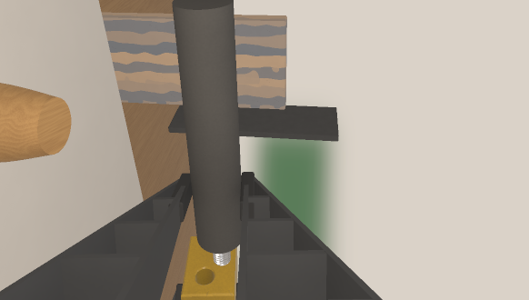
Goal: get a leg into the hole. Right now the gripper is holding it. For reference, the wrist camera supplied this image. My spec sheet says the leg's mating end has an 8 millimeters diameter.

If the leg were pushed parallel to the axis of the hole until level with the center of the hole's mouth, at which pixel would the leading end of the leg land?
[223, 274]

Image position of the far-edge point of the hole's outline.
[204, 268]

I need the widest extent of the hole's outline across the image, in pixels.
19 px

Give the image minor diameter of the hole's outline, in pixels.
16 px

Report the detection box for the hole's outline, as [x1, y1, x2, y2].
[195, 267, 214, 283]

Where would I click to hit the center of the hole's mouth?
[204, 275]

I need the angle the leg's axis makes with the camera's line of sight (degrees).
41°

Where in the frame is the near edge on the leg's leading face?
[223, 266]

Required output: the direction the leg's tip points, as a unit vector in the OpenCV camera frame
[0.02, 0.89, 0.45]

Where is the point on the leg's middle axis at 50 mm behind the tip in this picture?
[215, 170]

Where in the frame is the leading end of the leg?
[222, 259]

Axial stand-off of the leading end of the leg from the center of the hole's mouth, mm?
10 mm

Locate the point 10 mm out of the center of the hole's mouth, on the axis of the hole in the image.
[203, 260]

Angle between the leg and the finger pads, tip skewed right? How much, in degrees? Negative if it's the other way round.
0

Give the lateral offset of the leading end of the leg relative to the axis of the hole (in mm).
9 mm
